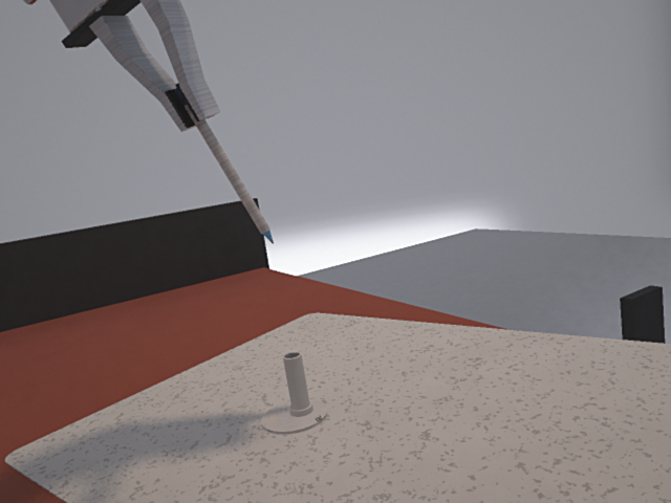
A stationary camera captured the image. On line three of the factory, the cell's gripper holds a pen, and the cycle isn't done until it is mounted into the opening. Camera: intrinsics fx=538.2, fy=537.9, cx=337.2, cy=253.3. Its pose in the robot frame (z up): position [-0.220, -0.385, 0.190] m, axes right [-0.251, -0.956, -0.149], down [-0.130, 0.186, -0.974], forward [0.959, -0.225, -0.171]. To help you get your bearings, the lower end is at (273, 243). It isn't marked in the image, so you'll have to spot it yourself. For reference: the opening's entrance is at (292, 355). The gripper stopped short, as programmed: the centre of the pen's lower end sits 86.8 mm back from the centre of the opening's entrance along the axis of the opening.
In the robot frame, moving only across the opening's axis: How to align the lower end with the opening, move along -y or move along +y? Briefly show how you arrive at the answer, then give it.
Move right ≈ -0.4 mm, along [-0.11, -0.99, 0.00]
Move to the far side ≈ -6.7 mm, along [0.99, -0.11, 0.00]
y: -0.4 × -0.99 + -6.7 × -0.11 = 1.1 mm
So: +y
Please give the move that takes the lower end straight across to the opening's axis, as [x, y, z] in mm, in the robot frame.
[-6.6, 1.2, 0.0]
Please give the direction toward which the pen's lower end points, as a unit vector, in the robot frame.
[-0.01, -0.36, -0.93]
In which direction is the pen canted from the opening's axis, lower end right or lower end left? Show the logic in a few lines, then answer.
Lower end at (273, 243)
50 mm back along its center line: (238, 185)
If it were straight, that would be at (261, 177)
The difference has a component of 24.4 px left
At about 1.38 px/mm, that's 24.4 / 1.38 = 17.7 mm
Its tail end leans asin(17.7 / 50) = 21° that way, so its lower end points right
So: Right
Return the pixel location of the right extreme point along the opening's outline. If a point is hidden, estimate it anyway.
(299, 353)
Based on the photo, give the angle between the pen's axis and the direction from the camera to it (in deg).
81 degrees
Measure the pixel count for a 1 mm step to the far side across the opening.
0.4
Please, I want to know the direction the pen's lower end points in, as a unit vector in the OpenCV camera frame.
[0.48, 0.84, 0.23]
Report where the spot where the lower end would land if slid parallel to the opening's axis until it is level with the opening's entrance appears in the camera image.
(292, 352)
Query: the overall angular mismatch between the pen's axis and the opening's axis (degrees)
21 degrees
